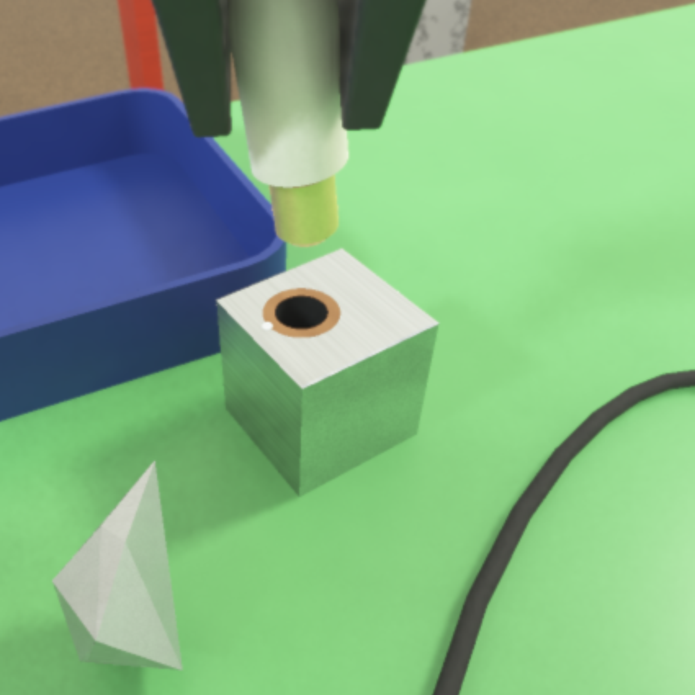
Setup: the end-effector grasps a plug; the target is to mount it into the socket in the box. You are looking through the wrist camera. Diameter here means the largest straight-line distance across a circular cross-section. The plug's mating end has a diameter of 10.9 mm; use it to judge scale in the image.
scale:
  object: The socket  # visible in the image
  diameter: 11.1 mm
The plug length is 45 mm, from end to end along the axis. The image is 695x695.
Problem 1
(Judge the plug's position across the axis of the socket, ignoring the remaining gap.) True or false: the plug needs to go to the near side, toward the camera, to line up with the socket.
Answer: False
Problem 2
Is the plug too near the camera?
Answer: Yes
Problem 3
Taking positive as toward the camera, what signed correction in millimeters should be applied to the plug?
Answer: -8.2 mm
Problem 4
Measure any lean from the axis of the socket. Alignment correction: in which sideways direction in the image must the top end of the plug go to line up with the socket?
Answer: Right
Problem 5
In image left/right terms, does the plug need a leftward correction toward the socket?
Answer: Yes
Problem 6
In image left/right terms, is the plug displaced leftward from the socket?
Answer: No
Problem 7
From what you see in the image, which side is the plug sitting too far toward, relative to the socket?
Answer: The right
